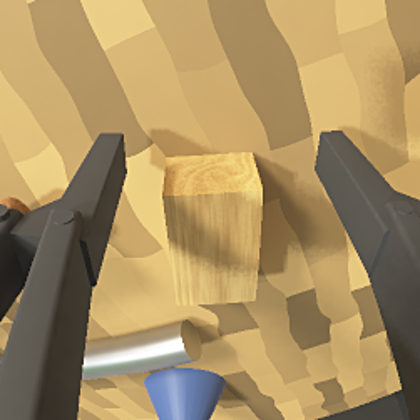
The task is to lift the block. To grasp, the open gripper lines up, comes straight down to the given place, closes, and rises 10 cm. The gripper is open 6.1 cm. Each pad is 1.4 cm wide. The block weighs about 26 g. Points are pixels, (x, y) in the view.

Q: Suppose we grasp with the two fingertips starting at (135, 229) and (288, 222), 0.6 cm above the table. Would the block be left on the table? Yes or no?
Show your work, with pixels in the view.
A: Way in: clear.
The fingers overlap it by 1.8 cm from their tips.
Width at the pads: 3.1 cm
Once gripped, the pads press on it head-on.
Weight: about 26 g
Center of mass: (213, 234), 0.2 cm horizontally from the middle of where it's gripped
The pads can hold that.
Answer: No
